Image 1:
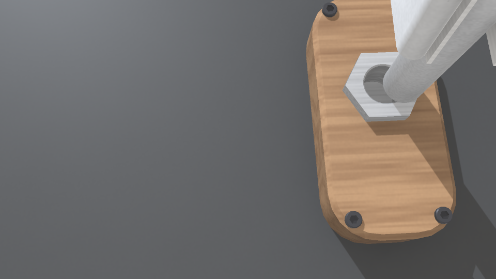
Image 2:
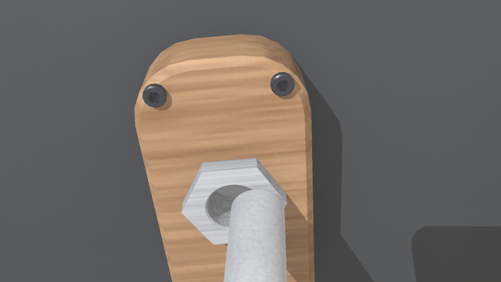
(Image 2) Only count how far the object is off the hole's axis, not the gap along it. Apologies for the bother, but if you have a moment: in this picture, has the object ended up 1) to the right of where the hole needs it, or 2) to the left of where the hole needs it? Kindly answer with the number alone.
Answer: 1
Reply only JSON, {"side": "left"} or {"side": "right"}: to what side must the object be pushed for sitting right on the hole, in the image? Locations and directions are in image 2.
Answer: {"side": "left"}
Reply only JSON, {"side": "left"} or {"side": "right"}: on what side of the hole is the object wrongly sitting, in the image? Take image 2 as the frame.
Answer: {"side": "right"}
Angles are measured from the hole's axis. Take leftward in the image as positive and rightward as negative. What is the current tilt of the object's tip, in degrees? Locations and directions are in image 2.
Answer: -4°
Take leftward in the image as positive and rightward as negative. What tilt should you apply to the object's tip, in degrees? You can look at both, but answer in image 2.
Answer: 4°
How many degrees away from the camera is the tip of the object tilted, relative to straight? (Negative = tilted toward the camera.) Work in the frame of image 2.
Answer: -4°
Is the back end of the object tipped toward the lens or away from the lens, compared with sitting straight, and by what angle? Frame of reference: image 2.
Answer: Away from the lens, 4°
